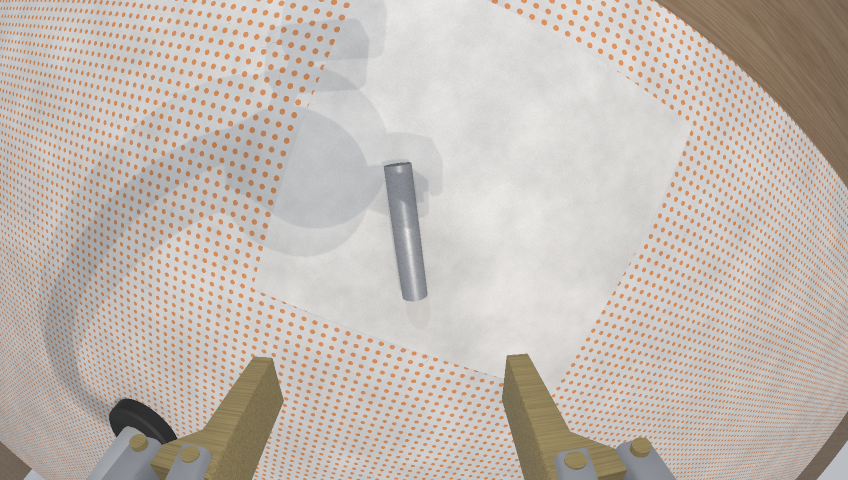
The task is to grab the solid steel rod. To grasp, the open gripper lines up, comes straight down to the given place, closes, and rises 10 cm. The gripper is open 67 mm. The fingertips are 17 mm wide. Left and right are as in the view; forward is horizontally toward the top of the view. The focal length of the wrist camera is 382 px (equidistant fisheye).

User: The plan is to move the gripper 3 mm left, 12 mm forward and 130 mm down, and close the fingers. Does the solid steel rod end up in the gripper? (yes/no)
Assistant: no

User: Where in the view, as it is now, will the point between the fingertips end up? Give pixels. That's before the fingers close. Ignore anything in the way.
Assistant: (398, 223)
